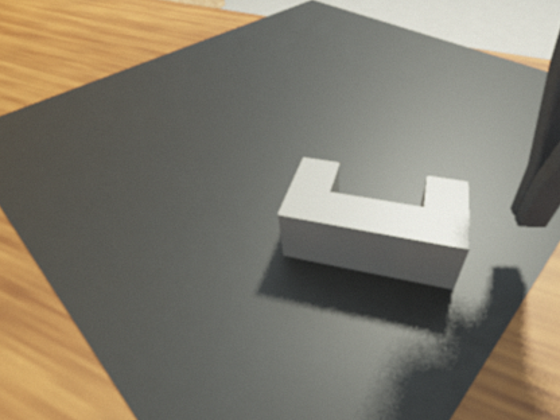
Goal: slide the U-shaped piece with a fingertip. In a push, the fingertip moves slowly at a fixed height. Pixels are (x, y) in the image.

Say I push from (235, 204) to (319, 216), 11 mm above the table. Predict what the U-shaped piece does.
It slides along with almost no turn.
